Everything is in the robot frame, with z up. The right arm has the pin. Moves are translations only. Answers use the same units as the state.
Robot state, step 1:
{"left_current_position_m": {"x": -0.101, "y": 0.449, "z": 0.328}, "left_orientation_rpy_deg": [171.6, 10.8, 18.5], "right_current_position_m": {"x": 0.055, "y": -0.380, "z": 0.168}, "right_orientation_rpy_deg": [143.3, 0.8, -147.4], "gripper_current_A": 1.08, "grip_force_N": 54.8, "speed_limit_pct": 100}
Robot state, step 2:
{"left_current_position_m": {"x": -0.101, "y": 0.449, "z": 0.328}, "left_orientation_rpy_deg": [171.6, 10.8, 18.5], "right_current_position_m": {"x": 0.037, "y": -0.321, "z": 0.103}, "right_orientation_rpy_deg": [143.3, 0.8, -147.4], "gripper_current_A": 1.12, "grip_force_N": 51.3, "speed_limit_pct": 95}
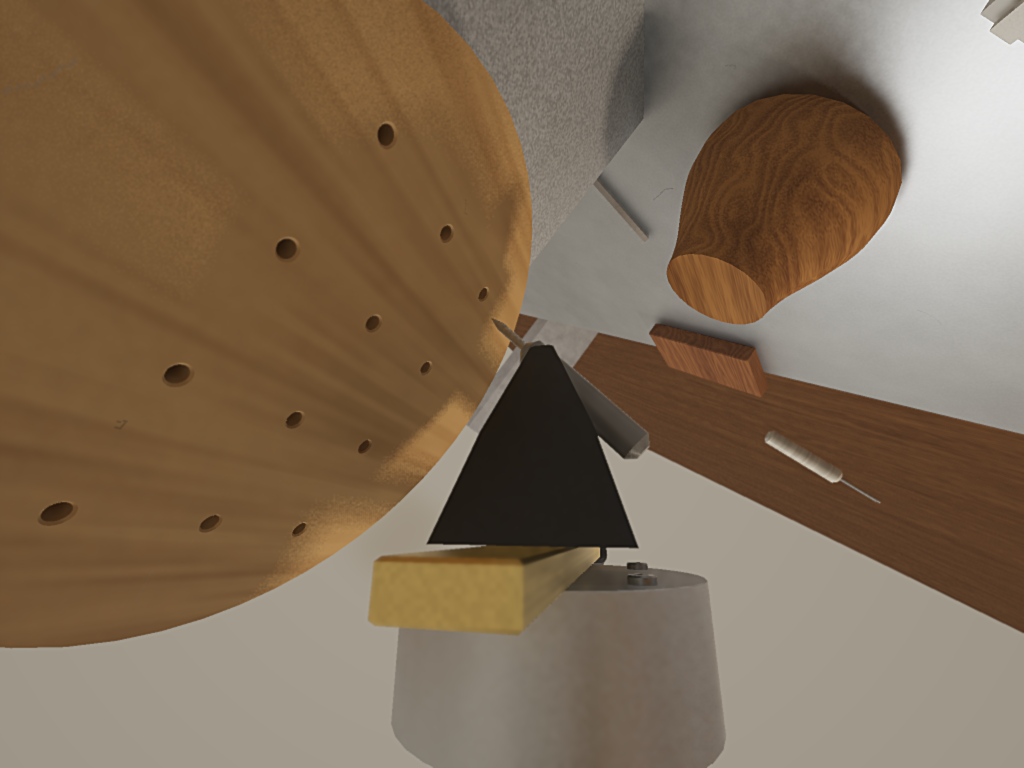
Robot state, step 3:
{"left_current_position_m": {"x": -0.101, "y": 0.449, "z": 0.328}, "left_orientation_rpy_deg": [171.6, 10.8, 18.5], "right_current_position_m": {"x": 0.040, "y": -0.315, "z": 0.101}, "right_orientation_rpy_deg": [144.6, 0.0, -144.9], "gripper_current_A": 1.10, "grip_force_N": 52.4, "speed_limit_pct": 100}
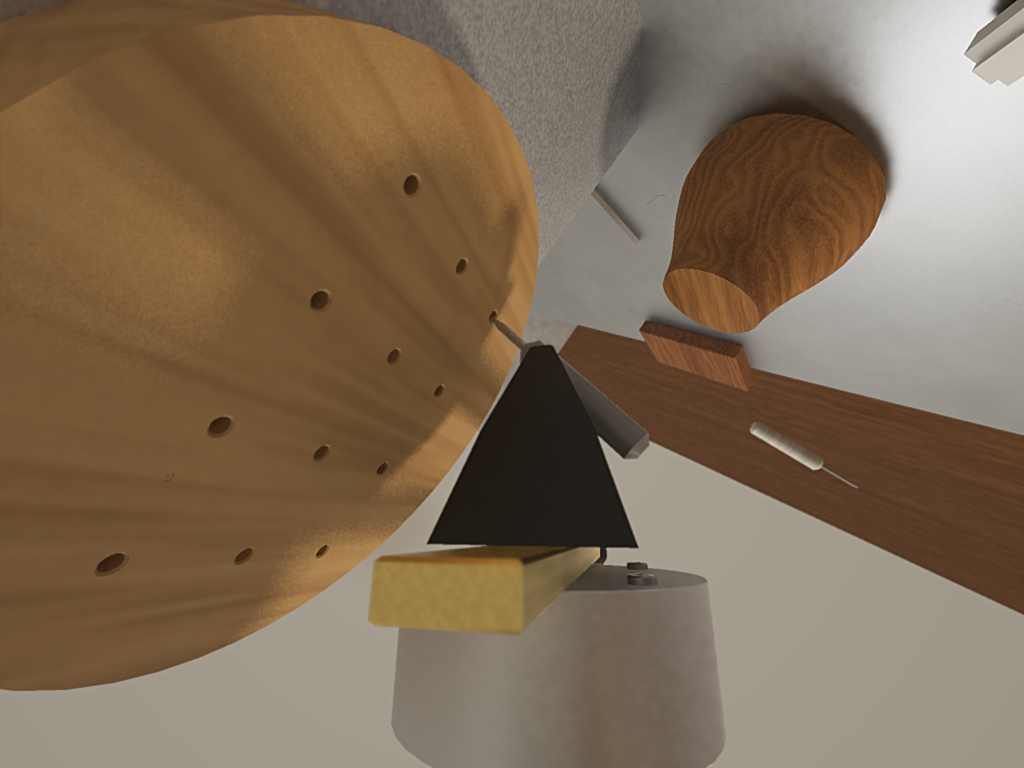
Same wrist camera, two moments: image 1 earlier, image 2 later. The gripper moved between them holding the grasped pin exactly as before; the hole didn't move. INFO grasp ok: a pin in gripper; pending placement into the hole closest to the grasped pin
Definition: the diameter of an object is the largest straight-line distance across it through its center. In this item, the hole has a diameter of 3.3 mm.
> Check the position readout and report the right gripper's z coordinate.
0.101 m
